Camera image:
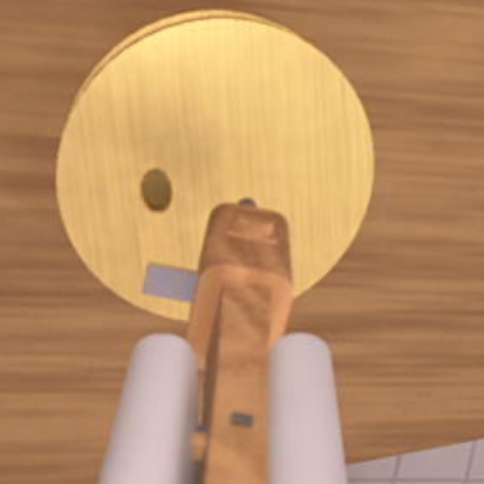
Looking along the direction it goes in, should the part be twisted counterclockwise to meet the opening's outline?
Yes.
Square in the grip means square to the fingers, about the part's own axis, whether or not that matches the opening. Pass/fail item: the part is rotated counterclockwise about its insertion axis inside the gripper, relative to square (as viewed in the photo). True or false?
False
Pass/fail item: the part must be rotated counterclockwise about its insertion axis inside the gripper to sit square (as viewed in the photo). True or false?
True
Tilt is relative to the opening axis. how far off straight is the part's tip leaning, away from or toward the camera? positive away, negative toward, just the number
-2.7°
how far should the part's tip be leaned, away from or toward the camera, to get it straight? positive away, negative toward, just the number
+2.7°
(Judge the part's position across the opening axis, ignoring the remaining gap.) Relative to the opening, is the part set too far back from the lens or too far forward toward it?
Too far back from the lens, 2.8 mm.
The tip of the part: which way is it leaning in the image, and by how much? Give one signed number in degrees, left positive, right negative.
-10.3°
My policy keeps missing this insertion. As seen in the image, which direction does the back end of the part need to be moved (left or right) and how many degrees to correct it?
Right, 10.3 degrees
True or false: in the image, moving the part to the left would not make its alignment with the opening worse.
True
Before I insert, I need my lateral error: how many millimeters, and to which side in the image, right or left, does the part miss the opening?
12.3 mm, right
